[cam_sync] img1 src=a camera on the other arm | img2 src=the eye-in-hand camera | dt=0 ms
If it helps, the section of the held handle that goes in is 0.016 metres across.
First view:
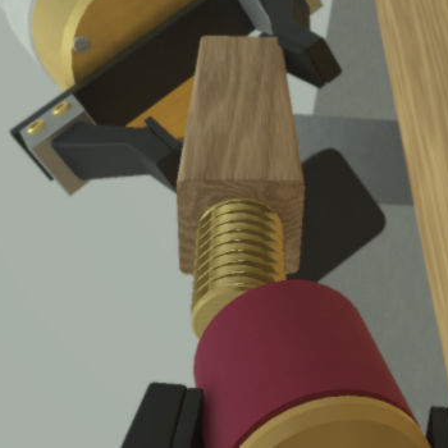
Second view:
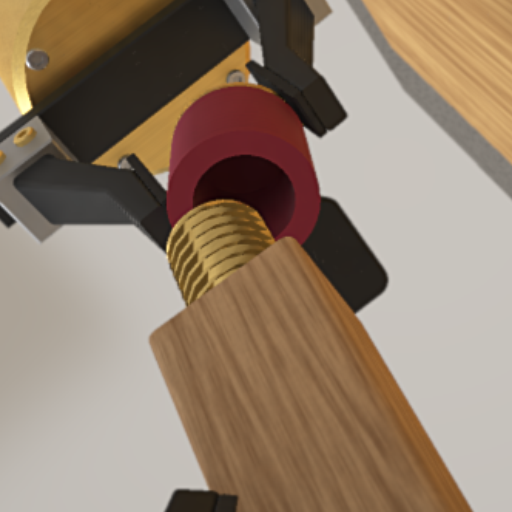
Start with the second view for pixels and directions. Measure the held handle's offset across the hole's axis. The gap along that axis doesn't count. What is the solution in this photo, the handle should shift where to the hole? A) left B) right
B
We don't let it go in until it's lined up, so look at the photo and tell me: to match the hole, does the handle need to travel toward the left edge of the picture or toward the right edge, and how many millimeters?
Toward the right edge, 4.8 mm
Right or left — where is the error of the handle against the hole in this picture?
Left
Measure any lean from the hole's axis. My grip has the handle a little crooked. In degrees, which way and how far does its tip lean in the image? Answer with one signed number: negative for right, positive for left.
15°
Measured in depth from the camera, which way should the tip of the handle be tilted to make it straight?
Away from the camera
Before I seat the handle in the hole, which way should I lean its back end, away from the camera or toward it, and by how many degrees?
Toward the camera, by 8 degrees.
